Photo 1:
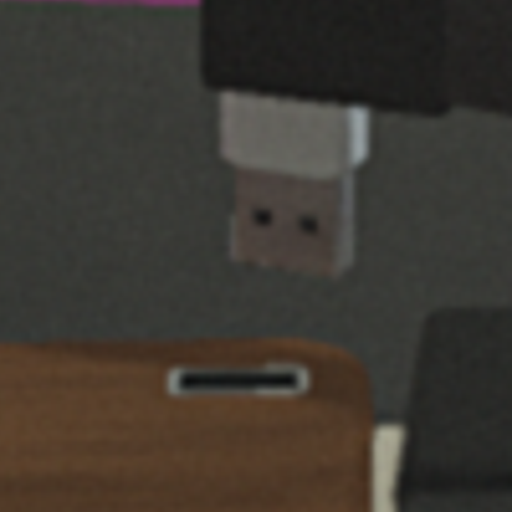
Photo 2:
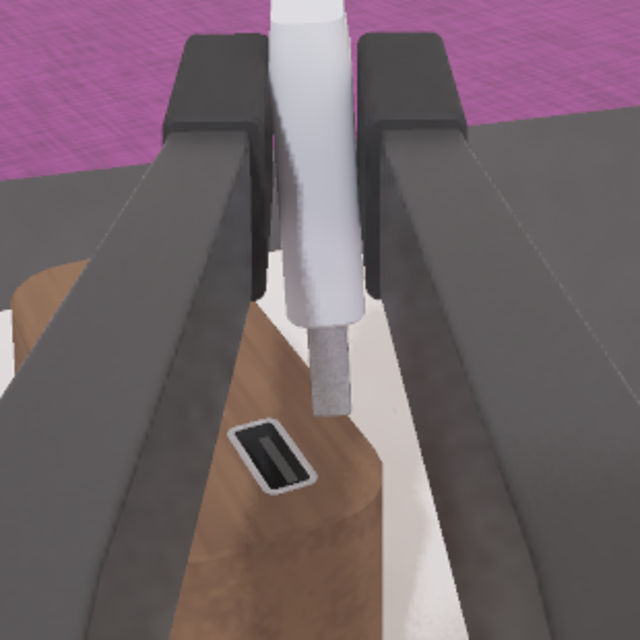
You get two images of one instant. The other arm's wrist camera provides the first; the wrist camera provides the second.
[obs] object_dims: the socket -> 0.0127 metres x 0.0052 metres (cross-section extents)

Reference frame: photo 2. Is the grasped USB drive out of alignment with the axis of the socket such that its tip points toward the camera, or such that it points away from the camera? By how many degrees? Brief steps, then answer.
If it were straight, the grasped USB drive would be seen about 58° from end-on
It's seen about 56° from end-on
Its tail end leans 58 - 56 = 2° toward the camera, so its tip points away from the camera
Answer: Away, 2°
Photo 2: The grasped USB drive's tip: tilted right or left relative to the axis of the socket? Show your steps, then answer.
Tip at [331, 385]
30 mm back along its center line: [316, 153]
If it were straight, that would be at [330, 148]
The difference has a component of 14.2 px left
At about 8.82 px/mm, that's 14.2 / 8.82 = 1.6 mm
Its tail end leans asin(1.6 / 30) = 3° that way, so its tip points right
Answer: Right
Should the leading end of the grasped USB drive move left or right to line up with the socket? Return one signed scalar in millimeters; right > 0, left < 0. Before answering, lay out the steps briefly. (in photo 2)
Tip at [331, 385], socket at [271, 455]
Gap along the axis ≈ 11.3 mm
Pushed straight in, it lands at [331, 470]
Its miss has a component of 60.5 px right
Scale that way ≈ 8.24 px/mm
Offset = 60.5 / 8.24 = 7.3 mm
Answer: -7.3
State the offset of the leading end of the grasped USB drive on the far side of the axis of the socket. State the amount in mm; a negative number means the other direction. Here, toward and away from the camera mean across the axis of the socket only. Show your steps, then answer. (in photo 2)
Photo 2: tip at [331, 385], socket at [271, 455]
Photo 1: tip at [293, 262], socket at [238, 381]
Let g be the gap along the axis, d the offset away from photo 2's camera, and s the offset to the right in photo 2
s ≈ 7.3 mm
In photo 2 it looks 7.4 mm out along the axis: 0.82 g + 0.57 d - 0.01 s = 7.4
In photo 1 it looks 5.8 mm across the axis (right is positive): -0.92 d + 0.4 s = 5.8
Solving: g = 11.3 mm, d = -3.1 mm
Answer: -3.1
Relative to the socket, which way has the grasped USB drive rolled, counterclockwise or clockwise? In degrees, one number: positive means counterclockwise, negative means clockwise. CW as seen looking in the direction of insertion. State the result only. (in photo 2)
-24
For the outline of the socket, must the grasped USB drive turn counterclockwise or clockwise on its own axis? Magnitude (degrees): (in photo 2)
Counterclockwise, 24°
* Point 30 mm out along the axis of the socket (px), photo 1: [237, 111]
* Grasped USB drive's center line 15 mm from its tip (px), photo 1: [295, 132]
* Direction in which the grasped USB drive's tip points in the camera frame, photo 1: [-0.06, 0.94, 0.33]
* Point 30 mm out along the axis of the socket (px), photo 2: [267, 229]
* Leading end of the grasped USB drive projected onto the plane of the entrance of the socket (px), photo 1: [292, 360]
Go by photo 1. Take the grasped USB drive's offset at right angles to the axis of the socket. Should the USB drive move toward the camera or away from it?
toward
